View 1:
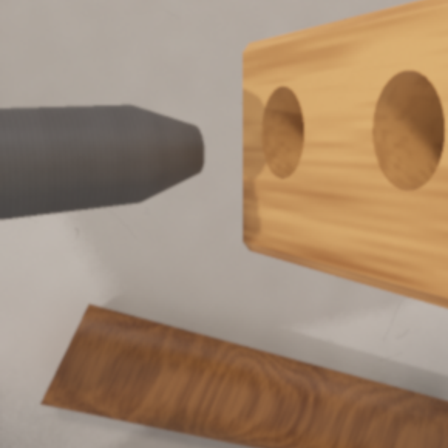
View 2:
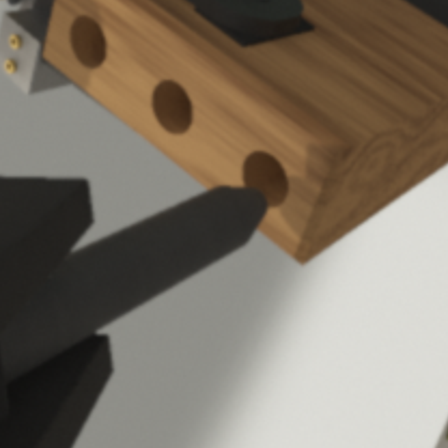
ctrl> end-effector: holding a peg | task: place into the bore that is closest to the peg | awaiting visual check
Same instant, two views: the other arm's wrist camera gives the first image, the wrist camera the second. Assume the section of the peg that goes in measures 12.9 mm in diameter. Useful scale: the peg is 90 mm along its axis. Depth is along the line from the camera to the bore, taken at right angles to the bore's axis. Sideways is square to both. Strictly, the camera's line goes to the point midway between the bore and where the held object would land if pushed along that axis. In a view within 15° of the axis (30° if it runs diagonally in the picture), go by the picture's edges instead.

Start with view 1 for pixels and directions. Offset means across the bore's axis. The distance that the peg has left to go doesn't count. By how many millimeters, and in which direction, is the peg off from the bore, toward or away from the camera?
5.7 mm away from the camera
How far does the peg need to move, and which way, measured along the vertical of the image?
2.3 mm toward the top
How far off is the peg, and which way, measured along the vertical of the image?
2.3 mm toward the bottom
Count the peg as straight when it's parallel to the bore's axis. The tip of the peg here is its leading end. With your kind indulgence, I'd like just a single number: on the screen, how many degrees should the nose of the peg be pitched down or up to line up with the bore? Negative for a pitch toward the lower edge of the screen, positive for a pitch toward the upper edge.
-4°
